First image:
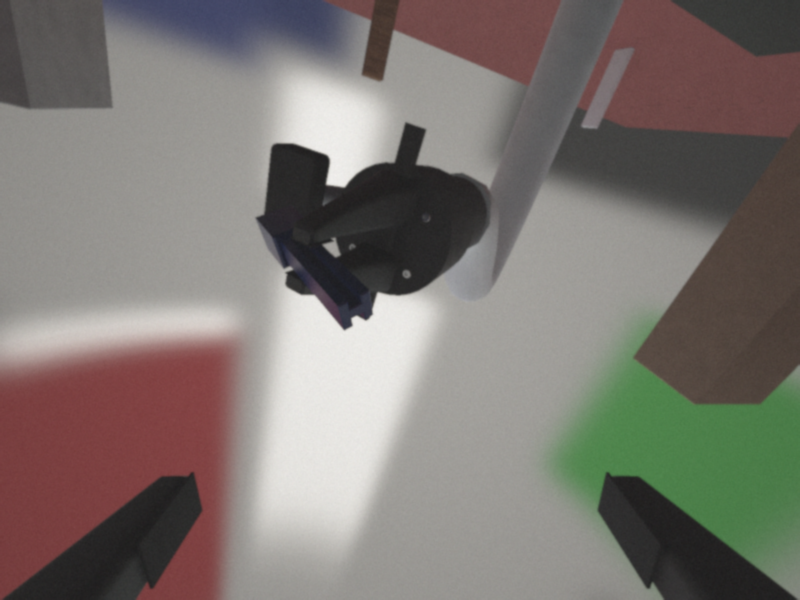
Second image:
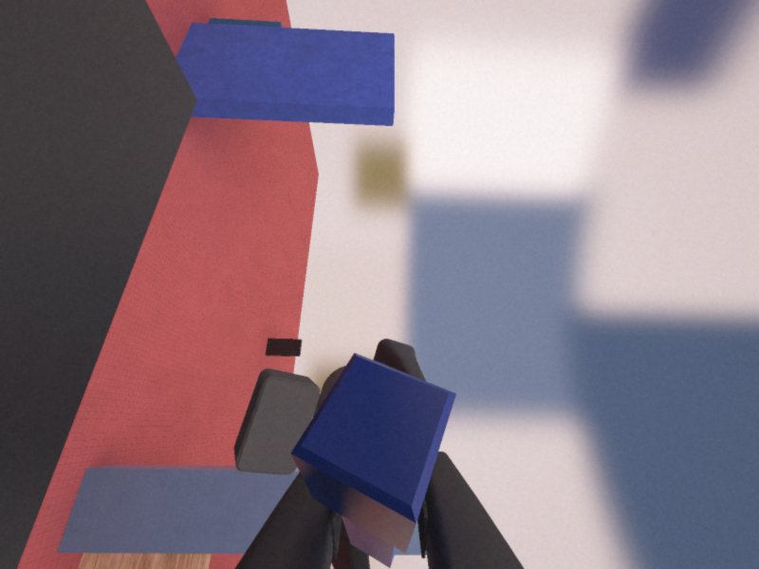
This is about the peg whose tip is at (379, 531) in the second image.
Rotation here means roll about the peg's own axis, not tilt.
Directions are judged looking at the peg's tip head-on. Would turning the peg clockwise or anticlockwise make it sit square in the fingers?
clockwise
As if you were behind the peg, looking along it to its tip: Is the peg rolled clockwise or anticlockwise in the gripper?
clockwise
